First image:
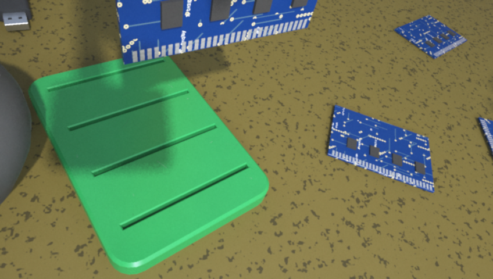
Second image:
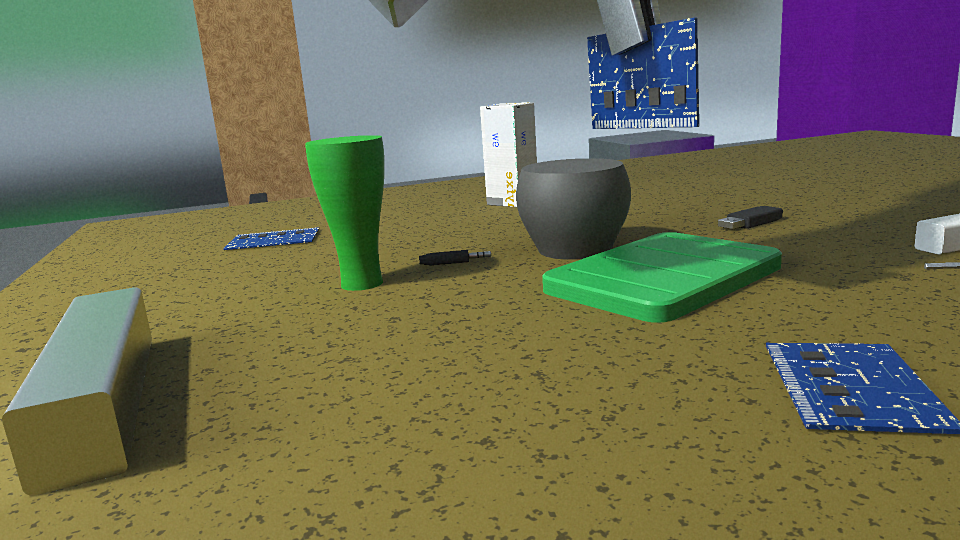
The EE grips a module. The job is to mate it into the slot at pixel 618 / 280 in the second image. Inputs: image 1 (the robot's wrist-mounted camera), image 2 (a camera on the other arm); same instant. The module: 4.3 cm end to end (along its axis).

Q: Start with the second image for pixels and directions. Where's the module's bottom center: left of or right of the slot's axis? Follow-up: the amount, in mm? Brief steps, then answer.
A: Bottom at (641, 128), slot at (618, 280)
Gap along the axis ≈ 72.3 mm
Pushed straight in, it lands at (642, 279)
Its miss has a component of 24.4 px right
Scale that way ≈ 2.11 px/mm
Offset = 24.4 / 2.11 = 11.6 mm
Answer: 11.6 mm right
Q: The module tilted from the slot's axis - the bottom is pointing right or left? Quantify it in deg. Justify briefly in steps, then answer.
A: Bottom at (641, 128)
30 mm back along its center line: (638, 59)
If it were straight, that would be at (641, 59)
The difference has a component of 2.3 px left
At about 2.32 px/mm, that's 2.3 / 2.32 = 1.0 mm
Its top leans asin(1.0 / 30) = 2° that way, so its bottom points right
Answer: 2° right
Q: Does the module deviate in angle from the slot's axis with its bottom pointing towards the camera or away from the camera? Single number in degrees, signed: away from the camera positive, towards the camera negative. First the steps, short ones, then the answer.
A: If it were straight, the module would be seen about 85° from end-on
It's seen about 86° from end-on
Its top leans 86 - 85 = 1° away from the camera, so its bottom points towards the camera
Answer: -1
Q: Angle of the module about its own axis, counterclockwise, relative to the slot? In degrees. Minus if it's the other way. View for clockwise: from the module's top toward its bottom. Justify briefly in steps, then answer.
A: Across its bottom, its midline runs from (595, 129) to (696, 127)
Matched to the slot, that would run from (590, 129) to (701, 126)
So it's rolled about 6° clockwise
Answer: -6
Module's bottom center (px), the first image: (226, 42)
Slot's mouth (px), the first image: (191, 192)
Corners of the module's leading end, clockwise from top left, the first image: (126, 60), (302, 26), (304, 28), (128, 64)
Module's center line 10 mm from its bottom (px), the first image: (230, 14)
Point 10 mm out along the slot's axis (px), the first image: (193, 180)
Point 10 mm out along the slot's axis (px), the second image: (617, 260)
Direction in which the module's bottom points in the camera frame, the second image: [0.10, 0.96, 0.24]
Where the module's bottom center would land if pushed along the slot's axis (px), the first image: (199, 172)
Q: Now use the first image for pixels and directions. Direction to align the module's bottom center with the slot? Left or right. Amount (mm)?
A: 1.9 mm left
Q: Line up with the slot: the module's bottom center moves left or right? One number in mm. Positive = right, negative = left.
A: -1.9
